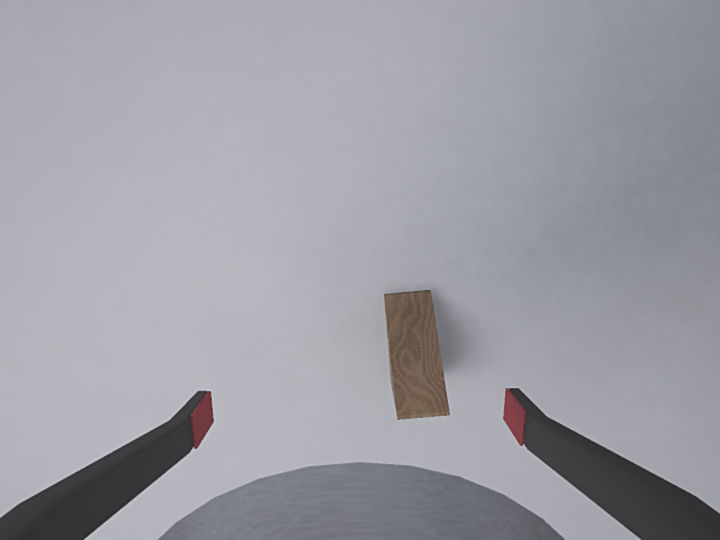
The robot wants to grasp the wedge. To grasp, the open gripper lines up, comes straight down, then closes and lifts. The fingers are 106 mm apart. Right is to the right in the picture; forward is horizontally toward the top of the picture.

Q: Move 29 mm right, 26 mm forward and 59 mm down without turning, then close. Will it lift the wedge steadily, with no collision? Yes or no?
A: No
